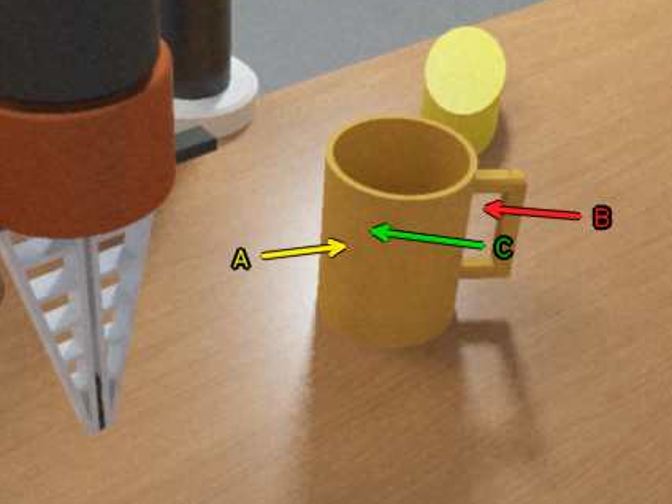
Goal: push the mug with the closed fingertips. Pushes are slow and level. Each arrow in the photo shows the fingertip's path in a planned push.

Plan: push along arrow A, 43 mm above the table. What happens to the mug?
It slides along with almost no turn.
